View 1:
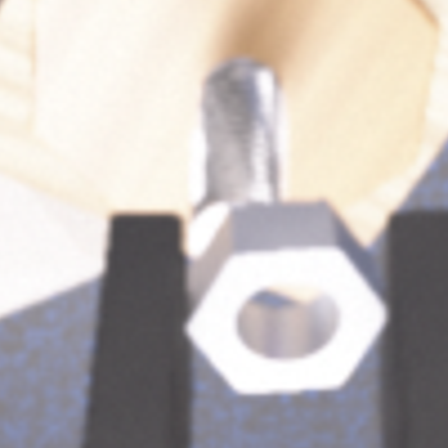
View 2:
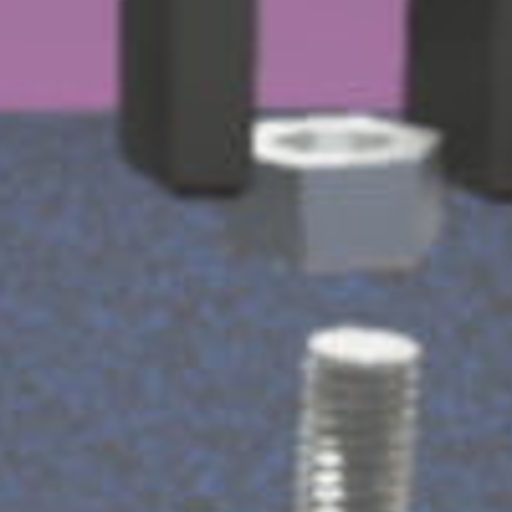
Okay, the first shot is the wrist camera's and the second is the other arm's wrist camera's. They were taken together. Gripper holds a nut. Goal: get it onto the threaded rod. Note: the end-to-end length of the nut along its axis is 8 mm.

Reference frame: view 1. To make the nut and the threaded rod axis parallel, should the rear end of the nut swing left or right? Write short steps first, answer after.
Leading end at (280, 266)
10 mm back along its center line: (289, 332)
If it were straight, that would be at (280, 336)
The difference has a component of 8.6 px right
At about 10.96 px/mm, that's 8.6 / 10.96 = 0.8 mm
Its rear end leans asin(0.8 / 10) = 5° that way, so its leading end points left
=> Left

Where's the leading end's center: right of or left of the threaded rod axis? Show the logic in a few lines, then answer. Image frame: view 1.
Leading end at (280, 266), threaded rod at (236, 239)
Gap along the axis ≈ 10.1 mm
Pushed straight on, it lands at (280, 203)
Its miss has a component of 43.6 px right
Scale that way ≈ 9.83 px/mm
Offset = 43.6 / 9.83 = 4.4 mm
=> Right

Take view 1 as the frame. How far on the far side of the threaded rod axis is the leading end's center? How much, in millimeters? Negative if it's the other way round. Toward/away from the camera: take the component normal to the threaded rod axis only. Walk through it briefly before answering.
View 1: leading end at (280, 266), threaded rod at (236, 239)
View 2: leading end at (333, 241), threaded rod at (363, 344)
Let g be the gap along the axis, d the offset away from view 1's camera, and s the offset to the right in view 1
s ≈ 4.4 mm
In view 1 it looks 2.5 mm out along the axis: 0.63 g + 0.78 d - 0.02 s = 2.5
In view 2 it looks 8.2 mm out along the axis: 0.97 g + 0.25 d - 0.07 s = 8.2
Solving: g = 10.0 mm, d = -4.8 mm
=> -4.8
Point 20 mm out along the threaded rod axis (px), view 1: (231, 373)
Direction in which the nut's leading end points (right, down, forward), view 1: [-0.08, -0.46, 0.88]
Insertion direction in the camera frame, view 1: [0.00, -0.50, 0.87]
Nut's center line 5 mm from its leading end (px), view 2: (332, 182)
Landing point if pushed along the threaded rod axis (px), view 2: (326, 359)
